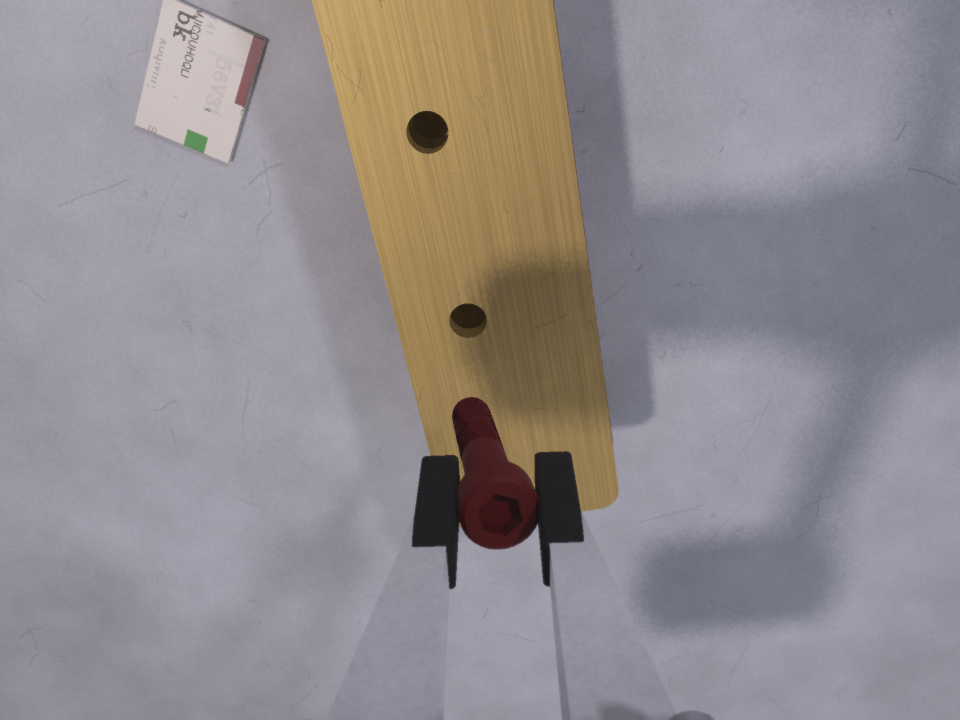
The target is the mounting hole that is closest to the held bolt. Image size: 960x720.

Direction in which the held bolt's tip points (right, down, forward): [-0.11, -0.27, 0.96]
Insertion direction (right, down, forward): [0.01, -0.45, 0.89]
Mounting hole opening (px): (468, 320)

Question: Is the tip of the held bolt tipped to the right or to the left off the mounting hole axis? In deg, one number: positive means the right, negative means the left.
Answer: -6

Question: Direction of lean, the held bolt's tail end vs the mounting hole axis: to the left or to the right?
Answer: Right

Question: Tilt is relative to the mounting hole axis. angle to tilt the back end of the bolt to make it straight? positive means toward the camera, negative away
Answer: -11°

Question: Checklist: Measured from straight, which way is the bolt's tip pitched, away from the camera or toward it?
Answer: The tip is pitched 11° away from the camera.
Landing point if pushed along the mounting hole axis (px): (472, 363)
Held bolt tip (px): (470, 414)
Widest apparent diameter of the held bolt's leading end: 38 px
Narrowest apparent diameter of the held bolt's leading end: 35 px

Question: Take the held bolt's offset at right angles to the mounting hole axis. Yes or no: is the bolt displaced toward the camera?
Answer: No

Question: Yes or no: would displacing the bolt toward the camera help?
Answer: Yes
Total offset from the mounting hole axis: 10.7 mm
